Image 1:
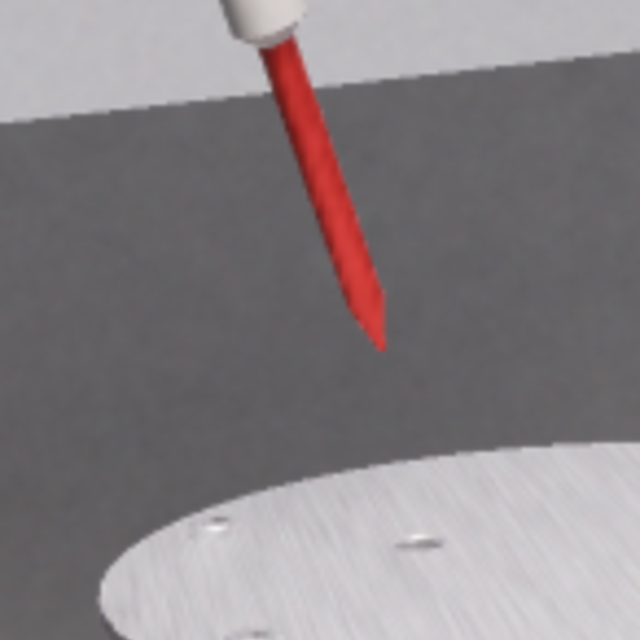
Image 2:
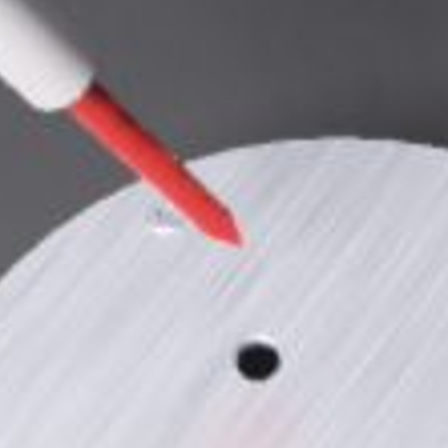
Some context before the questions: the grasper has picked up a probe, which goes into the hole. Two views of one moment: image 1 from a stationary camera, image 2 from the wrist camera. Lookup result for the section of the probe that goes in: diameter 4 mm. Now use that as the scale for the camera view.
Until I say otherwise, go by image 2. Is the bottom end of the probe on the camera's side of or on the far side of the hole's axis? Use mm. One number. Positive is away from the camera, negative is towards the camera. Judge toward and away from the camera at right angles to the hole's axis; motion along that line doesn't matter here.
4.5

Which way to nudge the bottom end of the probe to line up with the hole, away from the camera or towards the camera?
Towards

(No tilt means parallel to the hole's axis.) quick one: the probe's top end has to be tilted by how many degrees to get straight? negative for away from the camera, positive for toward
+3°

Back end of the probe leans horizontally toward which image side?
Left

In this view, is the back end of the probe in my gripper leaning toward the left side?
Yes

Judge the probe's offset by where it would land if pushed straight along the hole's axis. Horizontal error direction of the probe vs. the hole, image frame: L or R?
R

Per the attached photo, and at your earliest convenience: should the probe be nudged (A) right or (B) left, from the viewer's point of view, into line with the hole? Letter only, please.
B
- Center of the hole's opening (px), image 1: (419, 542)
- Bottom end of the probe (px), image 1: (382, 350)
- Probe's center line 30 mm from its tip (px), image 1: (295, 99)
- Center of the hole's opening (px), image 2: (257, 358)
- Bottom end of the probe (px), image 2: (240, 244)
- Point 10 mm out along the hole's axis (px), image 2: (249, 322)
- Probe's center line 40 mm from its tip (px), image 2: (54, 68)
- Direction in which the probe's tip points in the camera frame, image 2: [0.58, 0.44, 0.69]
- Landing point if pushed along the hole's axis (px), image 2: (259, 325)
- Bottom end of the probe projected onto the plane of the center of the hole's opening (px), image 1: (391, 535)

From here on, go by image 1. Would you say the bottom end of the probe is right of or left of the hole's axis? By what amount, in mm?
Left, 3.0 mm

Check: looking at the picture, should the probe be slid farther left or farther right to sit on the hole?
Farther right
